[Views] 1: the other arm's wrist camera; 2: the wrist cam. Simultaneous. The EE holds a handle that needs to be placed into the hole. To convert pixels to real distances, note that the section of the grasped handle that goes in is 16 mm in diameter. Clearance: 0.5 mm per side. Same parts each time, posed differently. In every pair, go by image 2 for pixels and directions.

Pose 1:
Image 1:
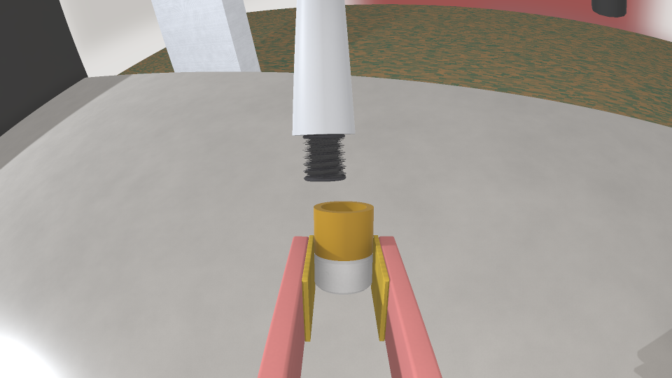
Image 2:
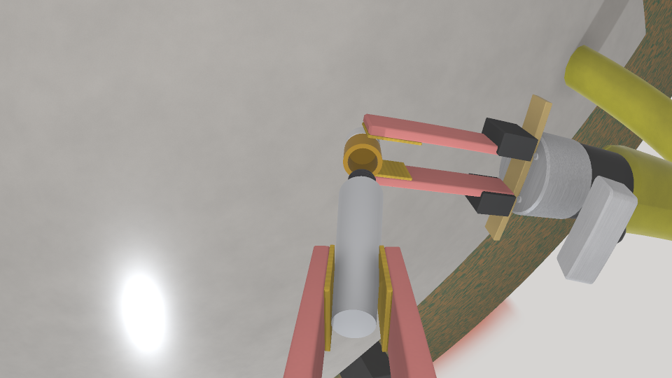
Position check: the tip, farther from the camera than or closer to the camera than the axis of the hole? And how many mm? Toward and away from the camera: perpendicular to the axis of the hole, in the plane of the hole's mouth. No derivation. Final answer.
7 mm farther

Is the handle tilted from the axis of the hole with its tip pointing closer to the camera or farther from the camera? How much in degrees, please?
1° closer

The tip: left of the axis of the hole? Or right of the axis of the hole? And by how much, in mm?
1 mm left
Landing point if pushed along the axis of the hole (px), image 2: (361, 173)

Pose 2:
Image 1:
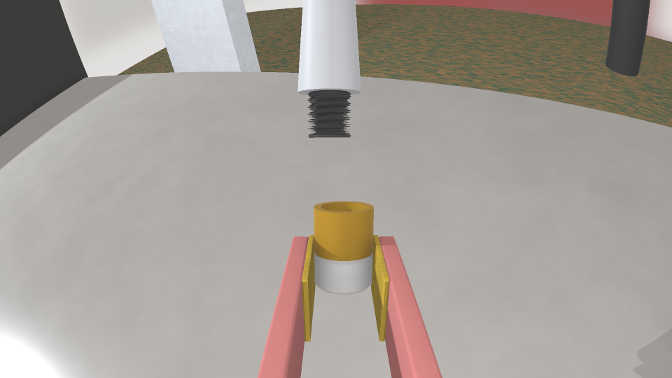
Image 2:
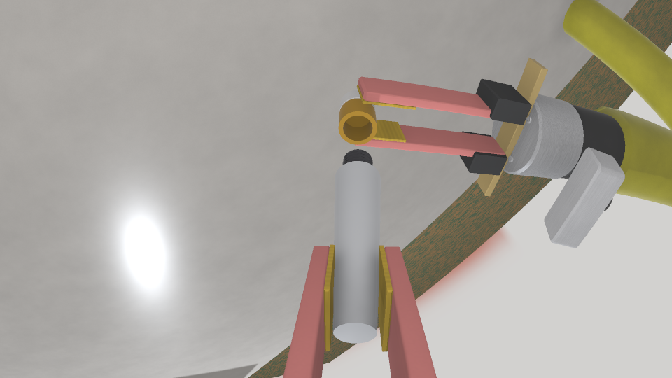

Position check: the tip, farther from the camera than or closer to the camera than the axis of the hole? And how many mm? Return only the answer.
5 mm farther

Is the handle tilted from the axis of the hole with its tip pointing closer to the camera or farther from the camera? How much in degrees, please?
0°

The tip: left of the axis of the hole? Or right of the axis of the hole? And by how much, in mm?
0 mm
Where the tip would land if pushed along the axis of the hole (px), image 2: (357, 136)
